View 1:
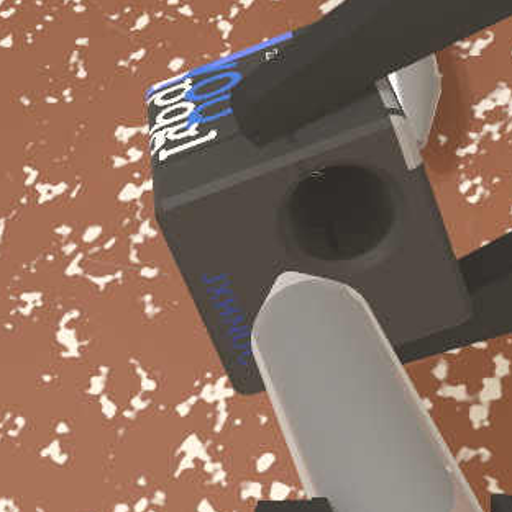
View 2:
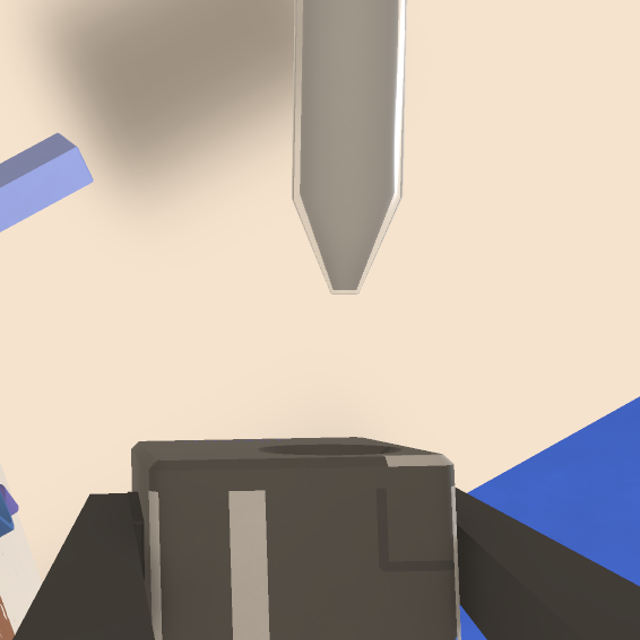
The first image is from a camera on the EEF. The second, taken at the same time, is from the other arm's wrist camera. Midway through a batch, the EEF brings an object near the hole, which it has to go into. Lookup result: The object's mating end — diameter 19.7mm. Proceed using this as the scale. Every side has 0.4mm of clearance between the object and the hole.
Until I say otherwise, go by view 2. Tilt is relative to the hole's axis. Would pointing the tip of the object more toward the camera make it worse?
No
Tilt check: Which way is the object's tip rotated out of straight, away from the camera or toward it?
The tip is rotated 6° away from the camera.
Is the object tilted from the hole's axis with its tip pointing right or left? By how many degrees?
Left, 3°
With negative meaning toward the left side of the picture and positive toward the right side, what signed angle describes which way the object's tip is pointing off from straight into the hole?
-3°
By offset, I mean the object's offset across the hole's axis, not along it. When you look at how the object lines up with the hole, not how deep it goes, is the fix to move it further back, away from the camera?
No
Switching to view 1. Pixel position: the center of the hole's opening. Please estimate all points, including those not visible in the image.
(342, 218)
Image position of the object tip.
(289, 284)
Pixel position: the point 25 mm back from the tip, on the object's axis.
(323, 357)
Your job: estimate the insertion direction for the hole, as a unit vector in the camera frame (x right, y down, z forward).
[0.00, -0.50, 0.87]
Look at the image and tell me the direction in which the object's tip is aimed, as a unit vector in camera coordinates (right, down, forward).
[-0.09, -0.44, 0.89]
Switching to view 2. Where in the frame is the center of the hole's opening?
(328, 449)
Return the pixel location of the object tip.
(344, 294)
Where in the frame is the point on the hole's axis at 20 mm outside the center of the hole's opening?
(324, 333)
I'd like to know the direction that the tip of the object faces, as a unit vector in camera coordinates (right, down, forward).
[0.00, 1.00, 0.05]
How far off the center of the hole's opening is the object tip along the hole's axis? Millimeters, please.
27.7 mm
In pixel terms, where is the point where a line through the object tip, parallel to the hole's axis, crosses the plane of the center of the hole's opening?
(349, 444)
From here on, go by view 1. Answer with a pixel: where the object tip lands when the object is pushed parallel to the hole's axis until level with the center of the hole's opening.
(272, 209)
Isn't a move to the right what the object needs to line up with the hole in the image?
Yes
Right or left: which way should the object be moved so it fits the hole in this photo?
right
